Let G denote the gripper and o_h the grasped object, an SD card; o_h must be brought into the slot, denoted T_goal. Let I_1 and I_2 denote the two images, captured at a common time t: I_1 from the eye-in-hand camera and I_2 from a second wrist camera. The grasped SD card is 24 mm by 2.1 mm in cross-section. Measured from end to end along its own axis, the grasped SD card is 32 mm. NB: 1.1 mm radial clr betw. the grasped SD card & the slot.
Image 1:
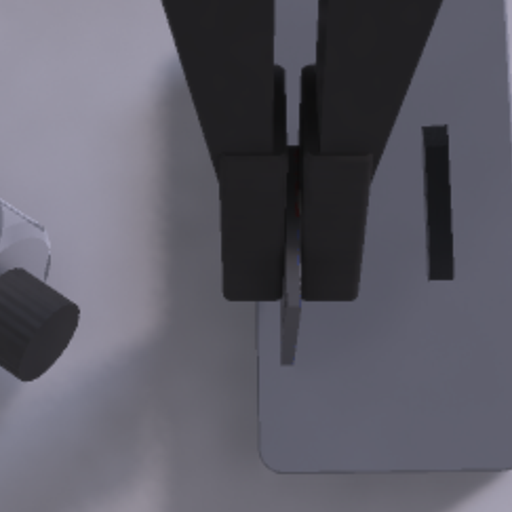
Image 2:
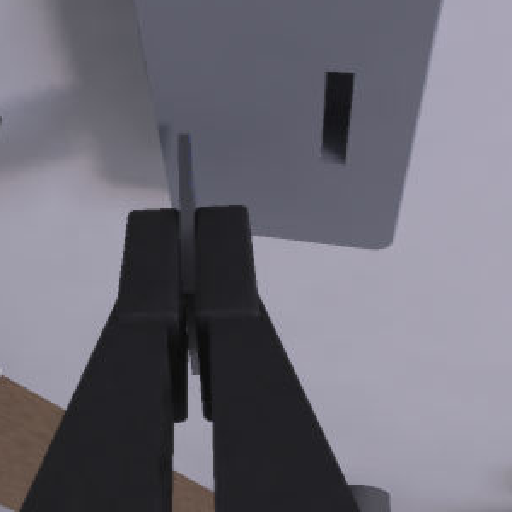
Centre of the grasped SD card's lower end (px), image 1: [286, 295]
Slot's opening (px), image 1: [437, 202]
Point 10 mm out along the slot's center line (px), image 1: [435, 187]
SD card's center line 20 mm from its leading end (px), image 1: [290, 253]
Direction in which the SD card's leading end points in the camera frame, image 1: [0.00, 0.31, 0.95]
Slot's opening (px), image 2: [336, 120]
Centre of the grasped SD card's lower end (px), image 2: [188, 178]
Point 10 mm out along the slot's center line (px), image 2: [331, 172]
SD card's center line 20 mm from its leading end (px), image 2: [191, 272]
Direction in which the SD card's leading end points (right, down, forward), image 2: [0.03, -0.68, 0.73]
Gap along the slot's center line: 5.0 mm
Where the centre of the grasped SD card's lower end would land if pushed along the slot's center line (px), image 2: [193, 155]
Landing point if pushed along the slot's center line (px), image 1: [291, 299]
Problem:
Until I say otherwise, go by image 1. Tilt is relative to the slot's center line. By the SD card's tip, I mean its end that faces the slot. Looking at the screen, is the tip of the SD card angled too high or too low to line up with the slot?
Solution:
Too low
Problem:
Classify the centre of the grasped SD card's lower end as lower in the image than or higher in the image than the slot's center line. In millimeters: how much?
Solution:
15.6 mm lower
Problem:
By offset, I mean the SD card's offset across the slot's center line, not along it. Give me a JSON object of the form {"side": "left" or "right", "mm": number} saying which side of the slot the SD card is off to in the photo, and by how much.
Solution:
{"side": "left", "mm": 24.7}
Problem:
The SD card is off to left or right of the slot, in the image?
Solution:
Left
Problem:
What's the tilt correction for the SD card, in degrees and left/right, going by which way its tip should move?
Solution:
11° right
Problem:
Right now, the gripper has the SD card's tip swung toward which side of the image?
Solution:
Left
